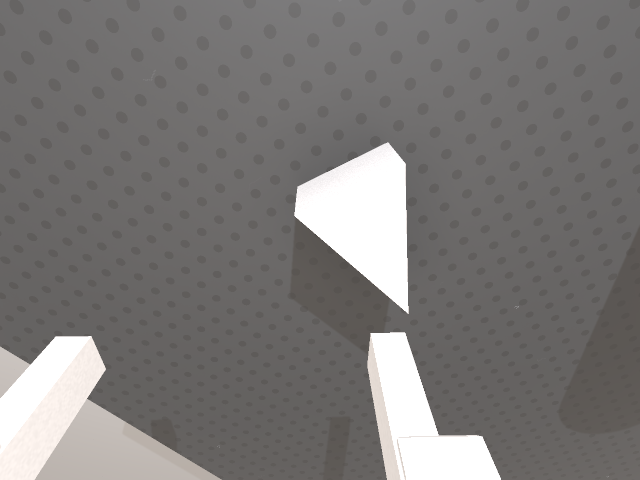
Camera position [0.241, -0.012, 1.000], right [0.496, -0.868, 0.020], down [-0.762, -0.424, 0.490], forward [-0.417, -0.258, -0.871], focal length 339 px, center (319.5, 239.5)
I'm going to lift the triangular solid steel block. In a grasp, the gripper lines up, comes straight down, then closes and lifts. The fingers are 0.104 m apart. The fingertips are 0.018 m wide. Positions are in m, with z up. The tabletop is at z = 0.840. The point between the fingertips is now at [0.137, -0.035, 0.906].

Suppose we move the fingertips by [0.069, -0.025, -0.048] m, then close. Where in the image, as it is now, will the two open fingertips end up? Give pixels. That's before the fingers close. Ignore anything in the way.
[253, 190] and [485, 189]

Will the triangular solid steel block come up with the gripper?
Yes
